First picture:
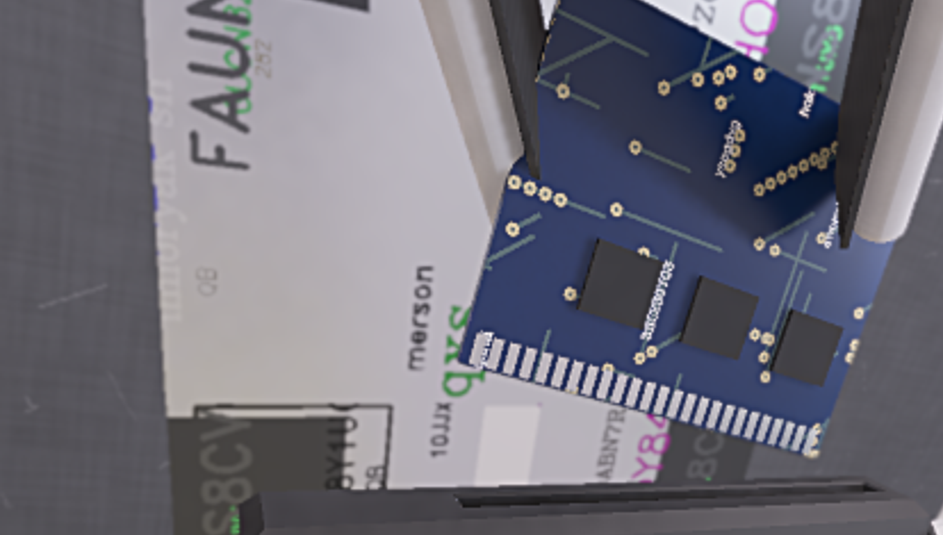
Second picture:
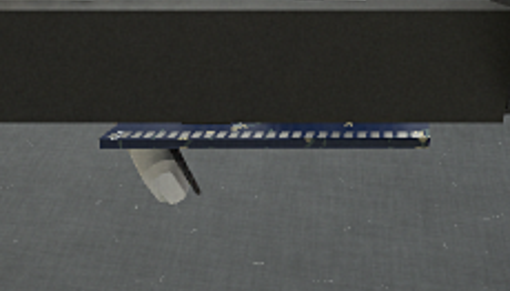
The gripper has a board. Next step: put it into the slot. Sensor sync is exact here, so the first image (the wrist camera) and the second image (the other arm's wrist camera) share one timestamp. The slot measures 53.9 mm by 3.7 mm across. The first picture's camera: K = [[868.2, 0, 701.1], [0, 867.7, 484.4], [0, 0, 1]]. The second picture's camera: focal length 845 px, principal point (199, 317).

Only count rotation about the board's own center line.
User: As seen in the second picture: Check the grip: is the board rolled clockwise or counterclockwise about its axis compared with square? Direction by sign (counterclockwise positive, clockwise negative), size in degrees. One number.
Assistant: -26

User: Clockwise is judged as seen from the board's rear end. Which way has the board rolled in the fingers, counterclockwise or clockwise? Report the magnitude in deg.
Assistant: Counterclockwise, 26°

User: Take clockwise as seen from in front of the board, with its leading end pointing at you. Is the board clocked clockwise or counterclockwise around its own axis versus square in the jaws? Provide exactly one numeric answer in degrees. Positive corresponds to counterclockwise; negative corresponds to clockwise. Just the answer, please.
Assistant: -26

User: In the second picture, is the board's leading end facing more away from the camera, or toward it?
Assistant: Toward
